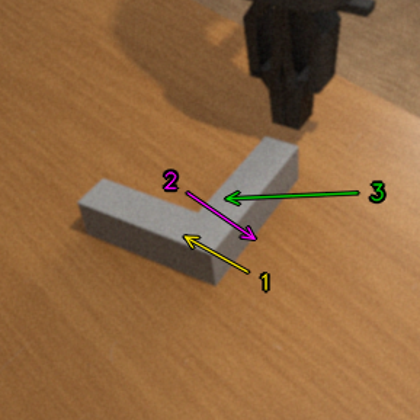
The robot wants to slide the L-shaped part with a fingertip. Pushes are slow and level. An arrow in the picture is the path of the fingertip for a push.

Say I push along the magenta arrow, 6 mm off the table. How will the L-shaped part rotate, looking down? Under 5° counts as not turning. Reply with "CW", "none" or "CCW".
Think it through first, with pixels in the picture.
The push goes from [187, 192] to [254, 238].
In the picture, it goes mostly right.
The center of mass is at [202, 213]. Projected to the push's height, it's at [203, 222].
The push's line passes above the center of mass.
Pushing right, above the center of mass, turns it clockwise.
Answer: CW
